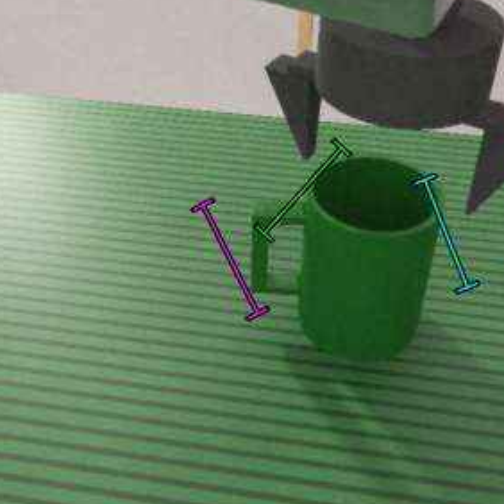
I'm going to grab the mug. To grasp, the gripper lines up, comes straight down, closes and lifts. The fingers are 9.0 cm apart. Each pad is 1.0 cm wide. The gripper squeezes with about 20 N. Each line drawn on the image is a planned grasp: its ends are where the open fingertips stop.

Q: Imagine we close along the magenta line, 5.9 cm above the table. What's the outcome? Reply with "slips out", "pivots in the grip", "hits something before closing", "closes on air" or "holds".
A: closes on air
